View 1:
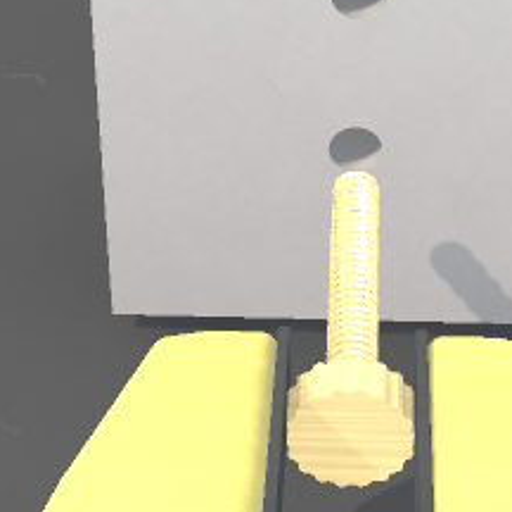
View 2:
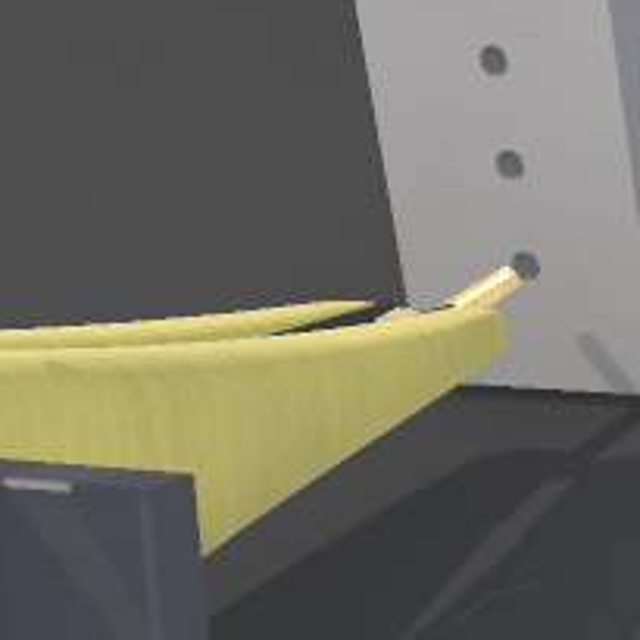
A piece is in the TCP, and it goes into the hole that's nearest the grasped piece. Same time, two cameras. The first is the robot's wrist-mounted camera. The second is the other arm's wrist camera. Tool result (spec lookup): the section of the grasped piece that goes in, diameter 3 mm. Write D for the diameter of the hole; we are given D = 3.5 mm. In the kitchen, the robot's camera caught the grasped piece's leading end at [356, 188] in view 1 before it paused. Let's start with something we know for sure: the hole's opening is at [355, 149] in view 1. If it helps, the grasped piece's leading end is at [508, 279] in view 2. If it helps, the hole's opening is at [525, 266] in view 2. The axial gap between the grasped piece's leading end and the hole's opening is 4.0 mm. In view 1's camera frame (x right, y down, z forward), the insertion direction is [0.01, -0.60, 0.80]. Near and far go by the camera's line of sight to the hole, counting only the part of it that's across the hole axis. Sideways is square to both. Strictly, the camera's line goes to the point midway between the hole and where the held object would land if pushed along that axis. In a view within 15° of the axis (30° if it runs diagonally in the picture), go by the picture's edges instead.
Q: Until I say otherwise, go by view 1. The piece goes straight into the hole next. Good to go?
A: Yes. It's lined up and straight, so guide it straight in.
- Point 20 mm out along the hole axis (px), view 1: [350, 355]
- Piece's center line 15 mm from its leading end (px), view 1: [352, 345]
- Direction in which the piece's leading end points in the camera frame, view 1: [0.01, -0.60, 0.80]
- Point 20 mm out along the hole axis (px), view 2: [429, 326]
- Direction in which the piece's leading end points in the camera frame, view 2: [0.38, -0.41, 0.83]
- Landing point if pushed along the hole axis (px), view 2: [527, 267]
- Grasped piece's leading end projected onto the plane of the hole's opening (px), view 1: [357, 151]
